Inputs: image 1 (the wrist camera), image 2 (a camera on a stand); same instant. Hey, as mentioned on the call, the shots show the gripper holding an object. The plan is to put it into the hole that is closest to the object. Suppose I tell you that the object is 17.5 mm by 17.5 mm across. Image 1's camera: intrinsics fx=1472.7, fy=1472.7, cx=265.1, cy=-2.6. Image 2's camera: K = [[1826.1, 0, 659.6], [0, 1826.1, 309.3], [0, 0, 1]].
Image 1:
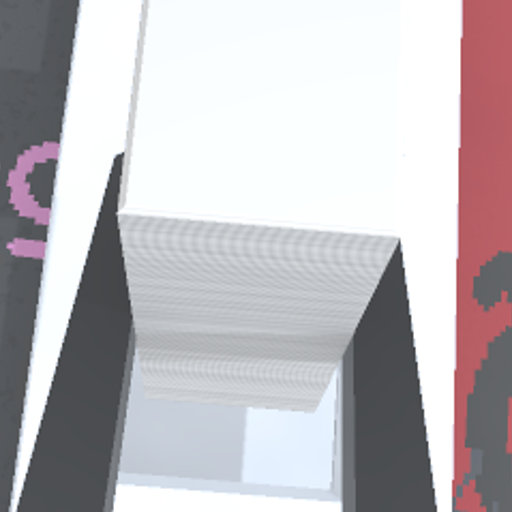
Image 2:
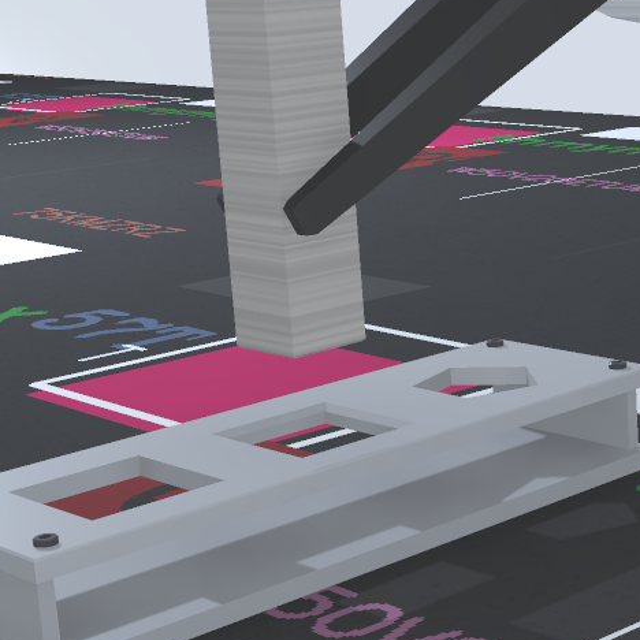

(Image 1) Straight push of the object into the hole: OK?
Yes. It's lined up and straight, so guide it straight in.
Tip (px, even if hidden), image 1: (236, 321)
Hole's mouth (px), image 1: (230, 364)
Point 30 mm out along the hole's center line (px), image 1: (238, 308)
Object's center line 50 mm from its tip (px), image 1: (257, 176)
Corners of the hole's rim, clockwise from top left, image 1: (133, 248), (345, 266), (334, 488), (108, 470)
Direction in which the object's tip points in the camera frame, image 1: [-0.05, 0.42, 0.91]
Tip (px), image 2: (301, 344)
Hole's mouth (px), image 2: (314, 428)
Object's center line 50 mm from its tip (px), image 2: (280, 85)
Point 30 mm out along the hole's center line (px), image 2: (302, 278)
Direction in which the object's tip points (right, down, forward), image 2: [0.04, 0.98, 0.22]
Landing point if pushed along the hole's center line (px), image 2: (308, 430)
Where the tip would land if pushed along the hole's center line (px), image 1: (232, 353)
